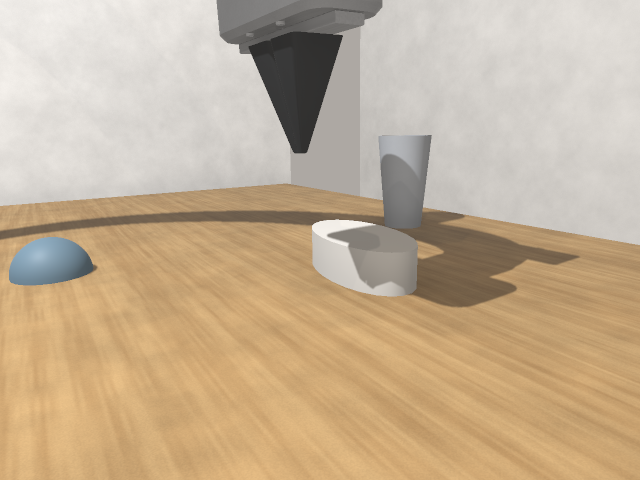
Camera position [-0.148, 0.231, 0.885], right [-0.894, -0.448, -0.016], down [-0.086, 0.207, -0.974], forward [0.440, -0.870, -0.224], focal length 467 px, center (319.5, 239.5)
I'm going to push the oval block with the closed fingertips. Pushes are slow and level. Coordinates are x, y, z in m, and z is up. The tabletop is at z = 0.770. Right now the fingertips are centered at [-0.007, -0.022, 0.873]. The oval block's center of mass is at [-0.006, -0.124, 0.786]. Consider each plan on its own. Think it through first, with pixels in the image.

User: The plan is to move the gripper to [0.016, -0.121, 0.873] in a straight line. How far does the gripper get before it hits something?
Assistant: Path of the gripper's tip: [300, 153] to [334, 147]
Height above the table: 0.103 m to 0.103 m
Nothing is in the way.
Answer: All the way

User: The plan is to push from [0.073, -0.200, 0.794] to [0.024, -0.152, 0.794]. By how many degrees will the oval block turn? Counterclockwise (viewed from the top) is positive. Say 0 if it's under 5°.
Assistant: Center of mass: [359, 252]
Path: [316, 220] to [341, 233]
Looking along the push, its line passes 0.001 m right of the center of mass.
That leaves almost no lever to turn it.
Answer: 0
